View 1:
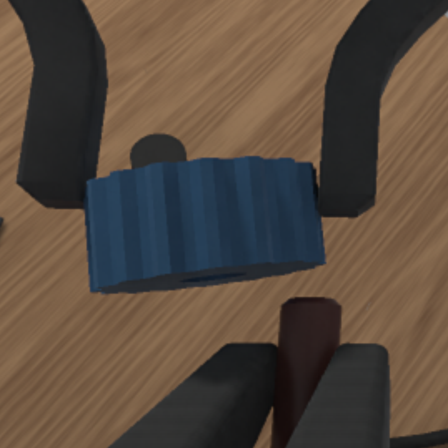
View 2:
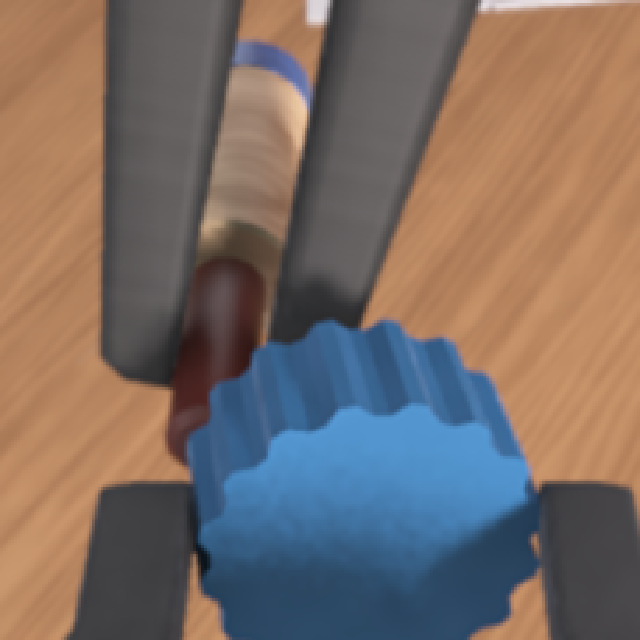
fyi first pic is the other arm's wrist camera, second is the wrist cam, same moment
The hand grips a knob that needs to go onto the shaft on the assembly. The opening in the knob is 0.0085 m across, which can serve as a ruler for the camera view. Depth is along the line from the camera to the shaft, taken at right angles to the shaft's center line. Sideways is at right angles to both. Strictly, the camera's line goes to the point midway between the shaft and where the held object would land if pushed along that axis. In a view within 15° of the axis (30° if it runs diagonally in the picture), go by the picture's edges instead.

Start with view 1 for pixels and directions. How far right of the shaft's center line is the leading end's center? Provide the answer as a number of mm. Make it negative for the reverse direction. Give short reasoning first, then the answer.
Leading end at [213, 277], shaft at [312, 299]
Gap along the axis ≈ 2.8 mm
Pushed straight on, it lands at [211, 298]
Its miss has a component of 100.4 px left
Scale that way ≈ 7.77 px/mm
Offset = 100.4 / 7.77 = 12.9 mm
So: -12.9

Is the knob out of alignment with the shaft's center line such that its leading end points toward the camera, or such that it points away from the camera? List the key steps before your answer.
Leading end at [213, 277]
10 mm back along its center line: [207, 205]
If it were straight, that would be at [220, 205]
The difference has a component of 1.1 px toward the camera
At about 1.57 px/mm, that's 1.1 / 1.57 = 0.7 mm
Its tail end leans asin(0.7 / 10) = 4° that way, so its leading end points away from the camera
So: away

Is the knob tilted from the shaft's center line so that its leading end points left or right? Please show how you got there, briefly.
Leading end at [213, 277]
10 mm back along its center line: [207, 205]
If it were straight, that would be at [220, 205]
The difference has a component of 12.8 px left
At about 7.85 px/mm, that's 12.8 / 7.85 = 1.6 mm
Its tail end leans asin(1.6 / 10) = 9° that way, so its leading end points right
So: right
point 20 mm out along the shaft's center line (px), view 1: [321, 161]
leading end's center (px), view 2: [349, 460]
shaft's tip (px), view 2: [208, 447]
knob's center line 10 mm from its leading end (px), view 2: [366, 525]
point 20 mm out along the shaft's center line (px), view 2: [190, 599]
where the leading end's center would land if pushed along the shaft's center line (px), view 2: [349, 441]

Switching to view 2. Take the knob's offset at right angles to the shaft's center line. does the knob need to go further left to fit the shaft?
yes

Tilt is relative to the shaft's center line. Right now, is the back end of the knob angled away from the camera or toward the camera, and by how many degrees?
Toward the camera, 6 degrees

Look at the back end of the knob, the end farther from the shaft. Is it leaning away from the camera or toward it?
Toward it
